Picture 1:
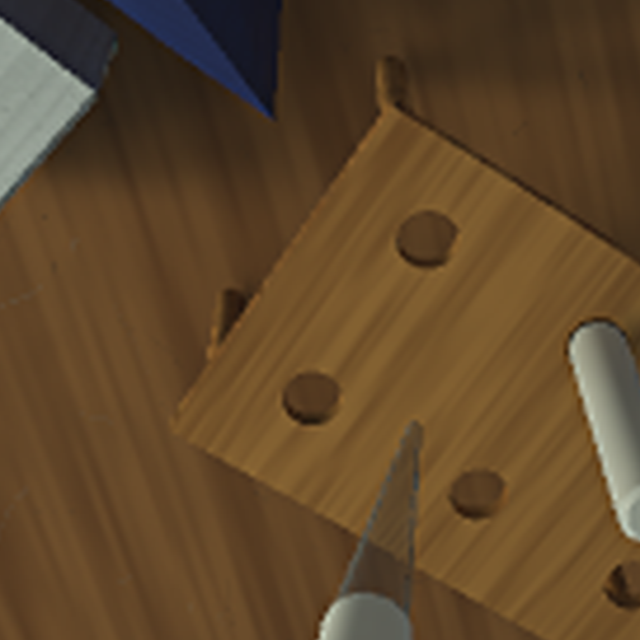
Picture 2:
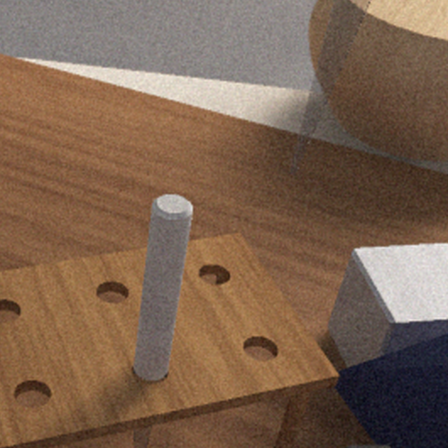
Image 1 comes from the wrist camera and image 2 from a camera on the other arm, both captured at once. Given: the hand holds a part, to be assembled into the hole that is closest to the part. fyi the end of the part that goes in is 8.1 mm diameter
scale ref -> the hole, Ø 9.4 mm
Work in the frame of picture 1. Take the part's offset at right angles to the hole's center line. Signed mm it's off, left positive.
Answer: 5.0 mm
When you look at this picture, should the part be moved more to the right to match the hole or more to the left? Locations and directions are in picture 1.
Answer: right
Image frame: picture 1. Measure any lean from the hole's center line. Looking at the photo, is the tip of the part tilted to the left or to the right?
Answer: To the right.
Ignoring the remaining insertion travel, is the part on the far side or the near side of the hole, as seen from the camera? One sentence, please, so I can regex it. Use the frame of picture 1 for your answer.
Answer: It is on the far side.
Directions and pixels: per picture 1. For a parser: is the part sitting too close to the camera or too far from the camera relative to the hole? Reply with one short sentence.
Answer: It is too far from the camera.
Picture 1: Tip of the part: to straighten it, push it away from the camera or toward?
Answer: Toward
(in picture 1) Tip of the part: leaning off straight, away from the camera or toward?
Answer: Away
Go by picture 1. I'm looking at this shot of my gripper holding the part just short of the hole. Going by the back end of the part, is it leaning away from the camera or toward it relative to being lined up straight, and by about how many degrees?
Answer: Toward the camera, 3°
